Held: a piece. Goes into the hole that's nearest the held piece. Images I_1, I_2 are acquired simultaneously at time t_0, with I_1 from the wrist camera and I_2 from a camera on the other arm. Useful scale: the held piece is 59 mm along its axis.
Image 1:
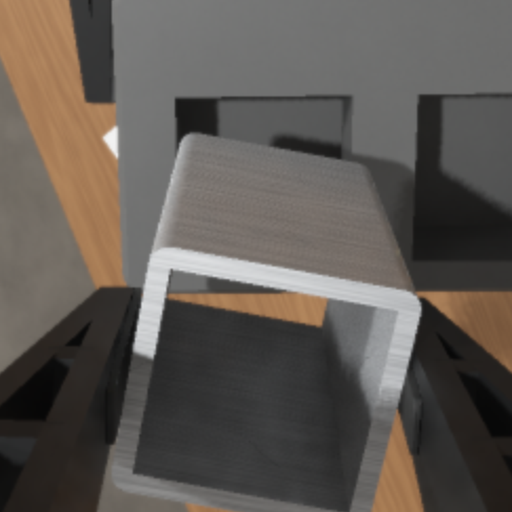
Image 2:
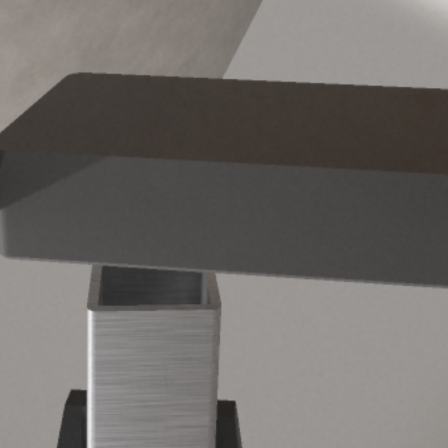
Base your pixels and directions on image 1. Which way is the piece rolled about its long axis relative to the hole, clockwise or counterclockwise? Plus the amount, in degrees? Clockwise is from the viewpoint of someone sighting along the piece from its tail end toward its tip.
11.3° clockwise

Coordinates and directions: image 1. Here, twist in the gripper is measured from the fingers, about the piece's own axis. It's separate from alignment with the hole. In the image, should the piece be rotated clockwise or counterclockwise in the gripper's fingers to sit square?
counterclockwise

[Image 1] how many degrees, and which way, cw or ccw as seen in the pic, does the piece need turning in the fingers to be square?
9.2° ccw

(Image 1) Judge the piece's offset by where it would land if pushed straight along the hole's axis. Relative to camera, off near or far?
Far

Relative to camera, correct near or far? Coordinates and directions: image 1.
Near

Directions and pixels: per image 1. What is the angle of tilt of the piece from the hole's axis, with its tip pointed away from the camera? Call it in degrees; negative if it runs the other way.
+2.1

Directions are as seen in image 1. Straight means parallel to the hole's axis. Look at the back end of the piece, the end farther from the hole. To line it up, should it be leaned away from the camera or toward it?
Away

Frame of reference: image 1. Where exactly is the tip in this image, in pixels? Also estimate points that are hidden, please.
(259, 239)

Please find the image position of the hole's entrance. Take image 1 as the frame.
(263, 181)

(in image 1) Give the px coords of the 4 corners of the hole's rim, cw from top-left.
(174, 97), (352, 95), (349, 262), (179, 263)

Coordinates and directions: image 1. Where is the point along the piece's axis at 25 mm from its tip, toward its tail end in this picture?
(260, 291)

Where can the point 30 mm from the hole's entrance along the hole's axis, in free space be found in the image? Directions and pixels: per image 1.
(268, 236)

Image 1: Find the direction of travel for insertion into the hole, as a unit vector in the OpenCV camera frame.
[0.02, -0.31, 0.95]

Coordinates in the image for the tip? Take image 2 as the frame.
(153, 278)

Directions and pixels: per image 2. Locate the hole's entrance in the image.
(156, 194)

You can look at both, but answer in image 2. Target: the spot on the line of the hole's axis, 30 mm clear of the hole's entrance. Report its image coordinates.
(156, 311)

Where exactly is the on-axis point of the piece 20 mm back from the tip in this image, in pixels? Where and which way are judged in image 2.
(152, 352)

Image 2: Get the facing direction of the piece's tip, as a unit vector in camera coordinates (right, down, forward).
[0.04, -0.97, -0.23]

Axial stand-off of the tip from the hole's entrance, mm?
22.9 mm

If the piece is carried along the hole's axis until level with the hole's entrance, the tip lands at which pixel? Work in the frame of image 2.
(153, 189)

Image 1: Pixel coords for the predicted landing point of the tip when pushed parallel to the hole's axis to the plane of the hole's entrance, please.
(256, 196)

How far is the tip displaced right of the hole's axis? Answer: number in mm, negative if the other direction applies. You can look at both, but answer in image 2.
-0.7

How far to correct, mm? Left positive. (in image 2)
-0.7 mm

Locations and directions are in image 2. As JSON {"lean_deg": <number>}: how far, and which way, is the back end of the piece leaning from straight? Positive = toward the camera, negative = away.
{"lean_deg": 1.8}

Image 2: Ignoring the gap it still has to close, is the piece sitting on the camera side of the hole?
No

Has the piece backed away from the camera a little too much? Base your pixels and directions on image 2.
Yes
